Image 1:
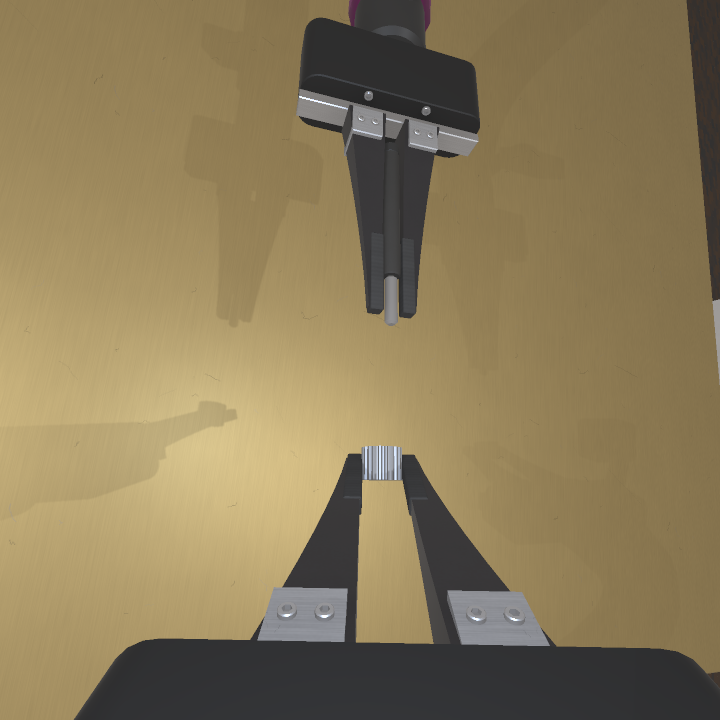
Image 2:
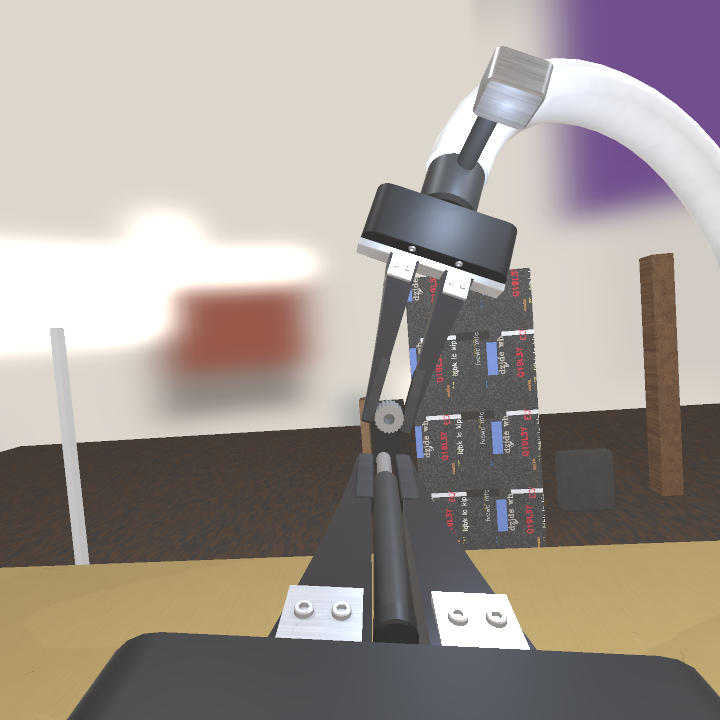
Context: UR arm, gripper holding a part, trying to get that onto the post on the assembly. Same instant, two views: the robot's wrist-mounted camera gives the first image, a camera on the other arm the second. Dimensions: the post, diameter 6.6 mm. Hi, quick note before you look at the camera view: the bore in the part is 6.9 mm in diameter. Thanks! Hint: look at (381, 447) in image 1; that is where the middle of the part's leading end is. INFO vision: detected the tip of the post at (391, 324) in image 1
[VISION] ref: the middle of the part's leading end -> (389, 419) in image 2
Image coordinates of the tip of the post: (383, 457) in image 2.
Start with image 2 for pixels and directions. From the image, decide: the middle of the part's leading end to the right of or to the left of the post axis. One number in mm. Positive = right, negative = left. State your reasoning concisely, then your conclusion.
Leading end at (389, 419), post at (383, 457)
Gap along the axis ≈ 60.6 mm
Pushed straight on, it lands at (394, 456)
Its miss has a component of 10.8 px right
Scale that way ≈ 2.09 px/mm
Offset = 10.8 / 2.09 = 5.2 mm
Final answer: 5.2
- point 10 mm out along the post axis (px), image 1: (391, 343)
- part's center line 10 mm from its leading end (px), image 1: (381, 470)
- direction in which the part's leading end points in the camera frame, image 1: [0.02, -0.96, 0.29]
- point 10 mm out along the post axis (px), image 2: (382, 449)
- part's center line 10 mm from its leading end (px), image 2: (388, 414)
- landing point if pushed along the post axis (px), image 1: (381, 322)
